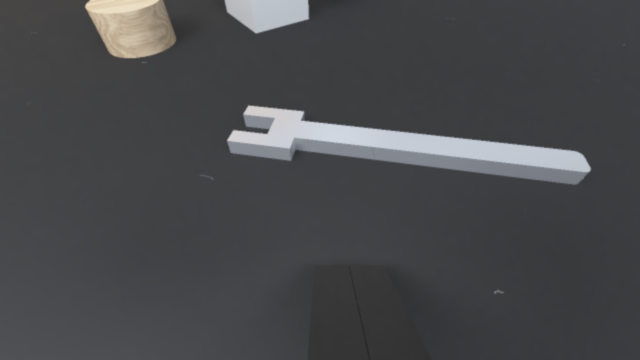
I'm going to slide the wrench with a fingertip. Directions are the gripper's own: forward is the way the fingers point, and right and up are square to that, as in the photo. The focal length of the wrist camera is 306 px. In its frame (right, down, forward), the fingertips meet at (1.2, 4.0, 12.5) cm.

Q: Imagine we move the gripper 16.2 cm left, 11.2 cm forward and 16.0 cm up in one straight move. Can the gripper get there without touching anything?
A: Yes.
